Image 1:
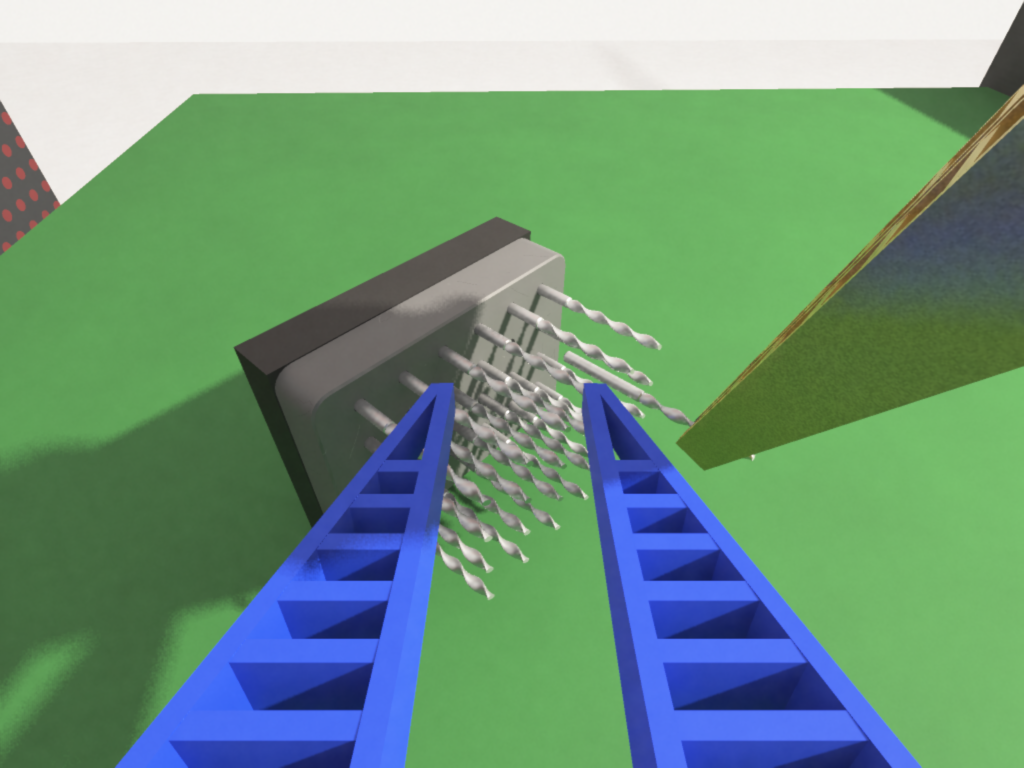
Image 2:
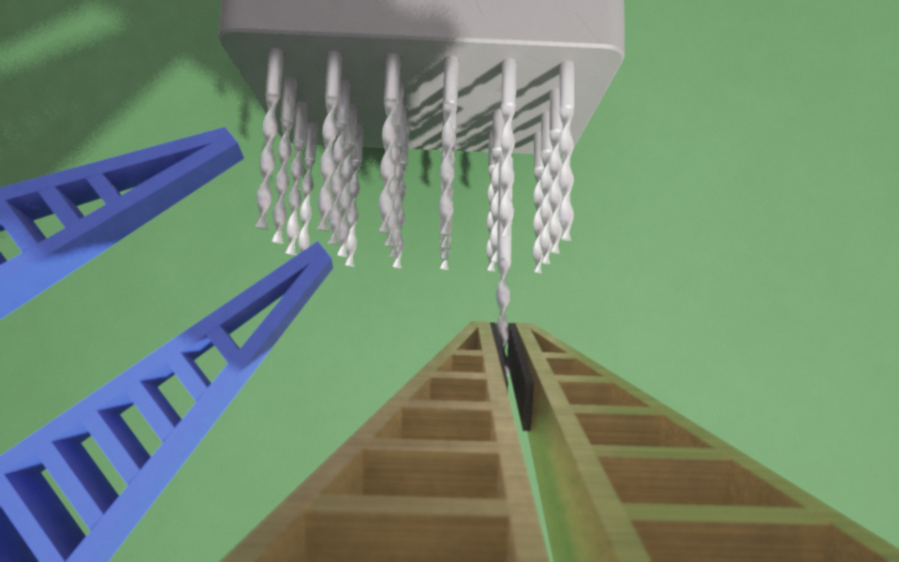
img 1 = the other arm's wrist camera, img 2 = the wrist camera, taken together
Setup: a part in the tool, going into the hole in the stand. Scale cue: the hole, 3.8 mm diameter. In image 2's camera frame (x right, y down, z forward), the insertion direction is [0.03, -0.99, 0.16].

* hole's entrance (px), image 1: (510, 343)
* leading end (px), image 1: (566, 355)
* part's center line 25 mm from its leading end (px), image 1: (637, 394)
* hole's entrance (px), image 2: (503, 89)
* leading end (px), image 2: (505, 157)
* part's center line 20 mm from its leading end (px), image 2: (504, 234)
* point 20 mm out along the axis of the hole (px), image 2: (502, 160)
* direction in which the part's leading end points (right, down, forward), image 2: [0.03, -0.99, 0.16]
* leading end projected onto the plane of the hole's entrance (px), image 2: (507, 76)
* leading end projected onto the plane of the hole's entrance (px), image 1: (511, 326)
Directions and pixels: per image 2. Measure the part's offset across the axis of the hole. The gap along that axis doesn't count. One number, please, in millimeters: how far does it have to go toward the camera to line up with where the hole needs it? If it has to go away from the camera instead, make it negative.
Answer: -7.1 mm
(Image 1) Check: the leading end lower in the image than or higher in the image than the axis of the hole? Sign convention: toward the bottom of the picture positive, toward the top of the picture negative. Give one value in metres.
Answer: -0.0052
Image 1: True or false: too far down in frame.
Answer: False
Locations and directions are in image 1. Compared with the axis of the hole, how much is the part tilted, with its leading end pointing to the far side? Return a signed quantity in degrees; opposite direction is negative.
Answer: 0
